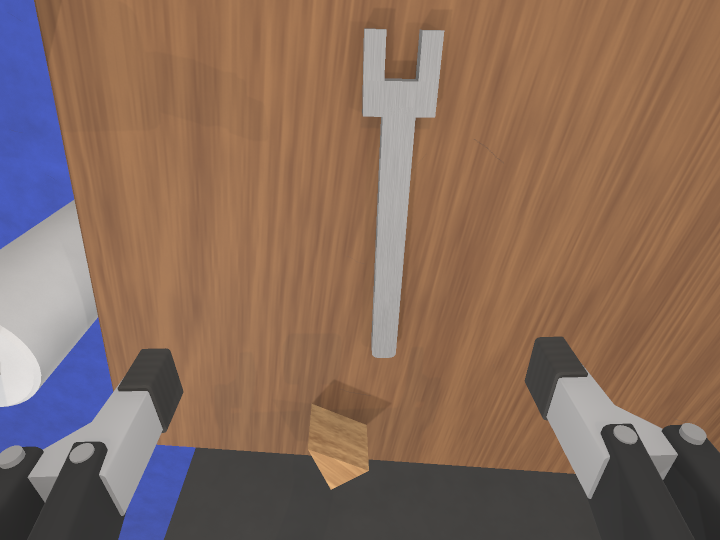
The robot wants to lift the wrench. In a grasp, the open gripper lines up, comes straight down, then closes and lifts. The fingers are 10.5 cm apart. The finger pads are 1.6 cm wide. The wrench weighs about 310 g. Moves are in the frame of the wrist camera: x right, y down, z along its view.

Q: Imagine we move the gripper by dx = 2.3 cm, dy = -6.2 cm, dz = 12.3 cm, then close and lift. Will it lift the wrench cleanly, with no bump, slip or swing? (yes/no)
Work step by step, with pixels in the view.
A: Open fingertips: (307, 215) and (484, 211)
Their height above the table: 0.7 cm
Way in: clear.
The fingers overlap it by 0.3 cm from their tips.
Width at the pads: 1.7 cm
Once gripped, the pads press on it head-on.
Weight: about 310 g
Center of mass: (392, 209), 0.2 cm horizontally from the middle of where it's gripped
The pads can hold that.
Answer: yes
